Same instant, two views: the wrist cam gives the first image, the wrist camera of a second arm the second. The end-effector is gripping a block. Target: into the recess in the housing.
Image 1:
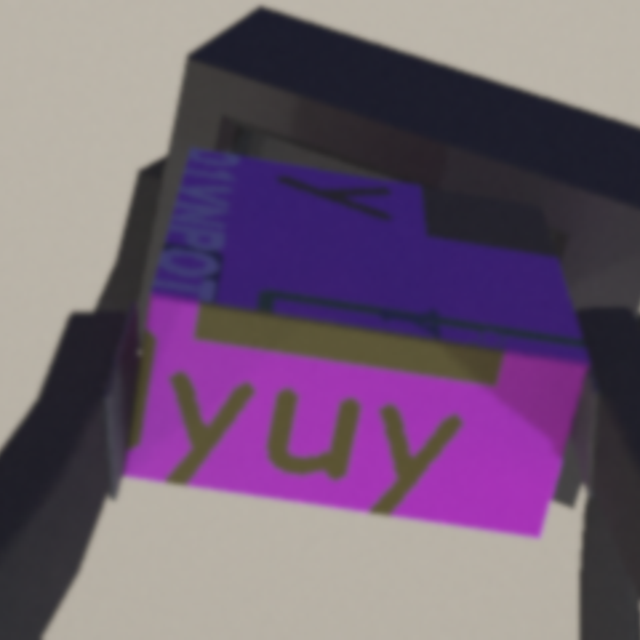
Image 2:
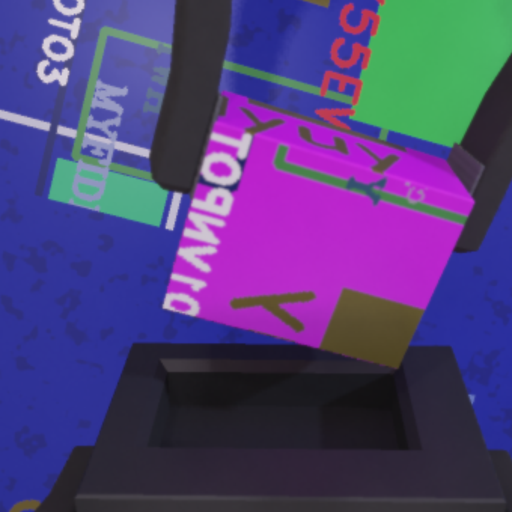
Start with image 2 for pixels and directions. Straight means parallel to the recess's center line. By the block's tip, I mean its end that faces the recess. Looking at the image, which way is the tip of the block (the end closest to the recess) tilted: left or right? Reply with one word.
left
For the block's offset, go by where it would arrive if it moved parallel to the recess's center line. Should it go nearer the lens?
Yes
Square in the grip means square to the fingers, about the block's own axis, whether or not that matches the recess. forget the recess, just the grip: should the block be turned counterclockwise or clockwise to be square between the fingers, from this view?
counterclockwise
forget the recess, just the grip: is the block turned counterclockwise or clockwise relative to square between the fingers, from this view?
clockwise
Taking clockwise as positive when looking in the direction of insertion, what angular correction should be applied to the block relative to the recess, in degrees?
2.2°
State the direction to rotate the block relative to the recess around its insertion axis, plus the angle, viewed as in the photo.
clockwise, 2.2°
